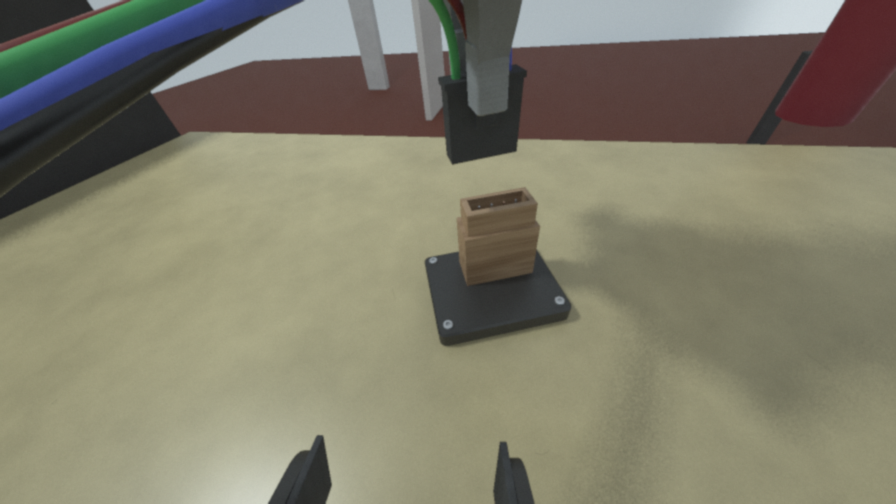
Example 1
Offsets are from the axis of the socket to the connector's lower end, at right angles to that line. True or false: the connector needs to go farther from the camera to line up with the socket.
True

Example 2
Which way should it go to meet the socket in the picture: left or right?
Right

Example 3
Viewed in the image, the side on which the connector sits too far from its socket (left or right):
Left

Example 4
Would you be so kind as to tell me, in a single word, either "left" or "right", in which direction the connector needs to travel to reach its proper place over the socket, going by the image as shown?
right

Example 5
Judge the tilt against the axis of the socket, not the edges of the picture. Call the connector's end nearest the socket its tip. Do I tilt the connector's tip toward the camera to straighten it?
Yes.

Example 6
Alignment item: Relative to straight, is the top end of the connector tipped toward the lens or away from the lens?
The top end is tipped 3° toward the lens.

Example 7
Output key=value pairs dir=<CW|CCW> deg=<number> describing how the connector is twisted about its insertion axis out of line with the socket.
dir=CCW deg=3

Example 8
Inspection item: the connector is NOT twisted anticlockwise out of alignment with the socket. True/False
False

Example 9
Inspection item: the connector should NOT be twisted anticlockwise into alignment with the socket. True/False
True
